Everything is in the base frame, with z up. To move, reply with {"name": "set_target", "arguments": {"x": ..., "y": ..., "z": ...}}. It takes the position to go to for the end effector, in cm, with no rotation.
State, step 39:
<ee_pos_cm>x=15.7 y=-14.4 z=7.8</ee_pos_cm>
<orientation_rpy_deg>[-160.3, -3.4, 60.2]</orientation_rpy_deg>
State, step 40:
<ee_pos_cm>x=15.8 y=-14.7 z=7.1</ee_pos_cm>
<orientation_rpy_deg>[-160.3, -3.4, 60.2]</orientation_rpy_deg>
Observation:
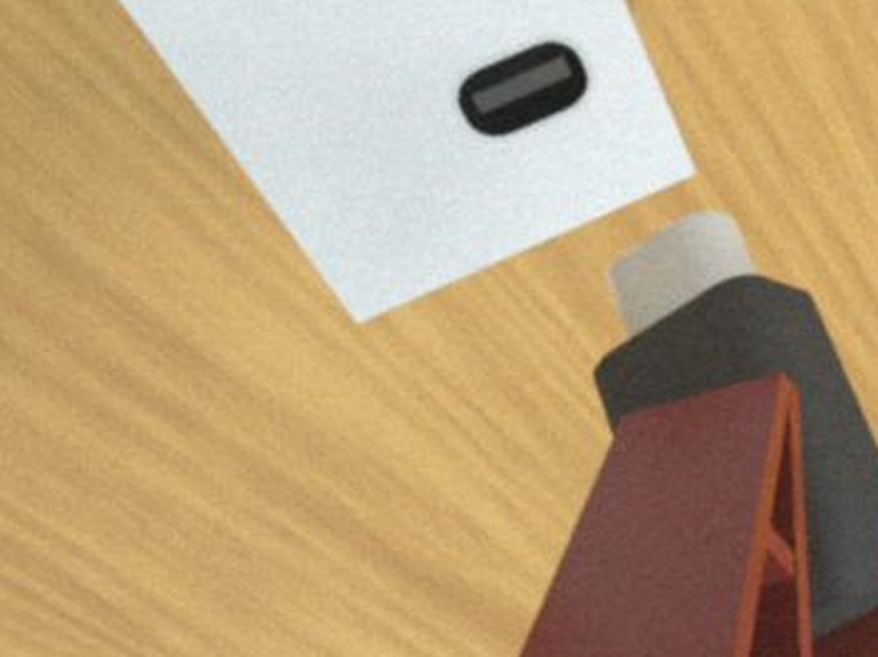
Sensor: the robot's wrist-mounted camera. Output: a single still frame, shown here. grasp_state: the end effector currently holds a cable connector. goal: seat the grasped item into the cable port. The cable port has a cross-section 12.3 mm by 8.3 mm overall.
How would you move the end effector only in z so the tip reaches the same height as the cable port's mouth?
{"name": "set_target", "arguments": {"x": 15.8, "y": -14.7, "z": 4.8}}
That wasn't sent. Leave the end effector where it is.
{"name": "set_target", "arguments": {"x": 15.8, "y": -14.7, "z": 7.1}}
